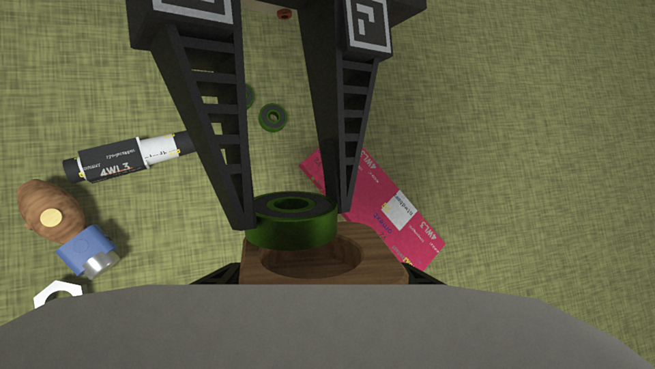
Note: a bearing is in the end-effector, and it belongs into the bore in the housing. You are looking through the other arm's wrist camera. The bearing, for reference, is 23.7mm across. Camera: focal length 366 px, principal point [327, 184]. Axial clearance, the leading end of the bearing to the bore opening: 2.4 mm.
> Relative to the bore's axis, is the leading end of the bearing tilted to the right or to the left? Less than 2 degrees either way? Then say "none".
none

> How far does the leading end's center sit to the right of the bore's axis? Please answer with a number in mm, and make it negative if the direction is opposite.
-4.8

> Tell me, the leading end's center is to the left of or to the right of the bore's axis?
left

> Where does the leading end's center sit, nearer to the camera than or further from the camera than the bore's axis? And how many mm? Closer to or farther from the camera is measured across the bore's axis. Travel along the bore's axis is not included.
further, 7.5 mm
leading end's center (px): [291, 230]
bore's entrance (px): [310, 251]
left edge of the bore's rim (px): [259, 252]
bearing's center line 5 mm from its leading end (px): [291, 212]
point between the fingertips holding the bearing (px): [295, 220]
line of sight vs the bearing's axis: 67 degrees
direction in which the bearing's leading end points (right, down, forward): [-0.02, 0.96, 0.27]
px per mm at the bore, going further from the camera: 1.8
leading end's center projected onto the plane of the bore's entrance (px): [291, 239]
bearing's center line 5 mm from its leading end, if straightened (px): [291, 212]
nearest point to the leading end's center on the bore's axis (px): [310, 242]
